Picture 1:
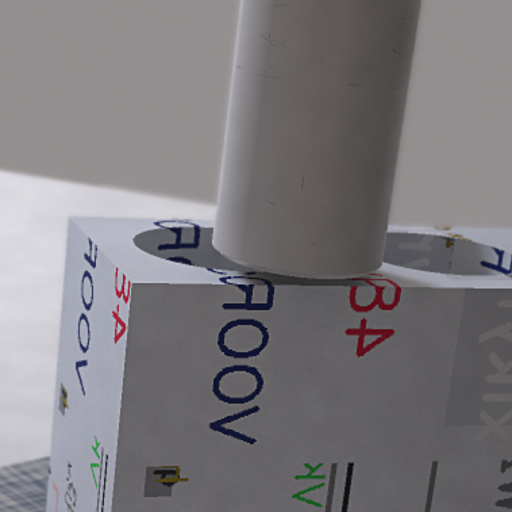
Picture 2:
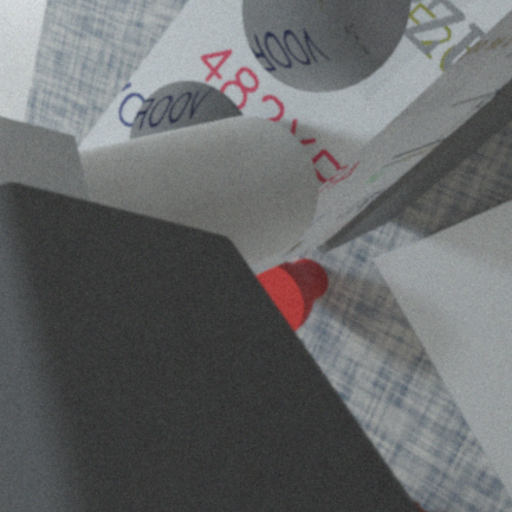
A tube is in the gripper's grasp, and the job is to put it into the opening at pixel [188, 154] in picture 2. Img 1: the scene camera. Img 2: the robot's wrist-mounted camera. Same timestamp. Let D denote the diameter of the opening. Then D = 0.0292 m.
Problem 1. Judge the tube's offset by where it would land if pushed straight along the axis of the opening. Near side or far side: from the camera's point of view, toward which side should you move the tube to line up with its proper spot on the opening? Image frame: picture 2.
Far side
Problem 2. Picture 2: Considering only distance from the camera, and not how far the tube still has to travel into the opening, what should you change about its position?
Move it farther from the camera
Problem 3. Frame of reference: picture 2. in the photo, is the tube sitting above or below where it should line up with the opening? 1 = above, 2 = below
2
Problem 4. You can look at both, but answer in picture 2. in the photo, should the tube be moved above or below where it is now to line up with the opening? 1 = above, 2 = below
1
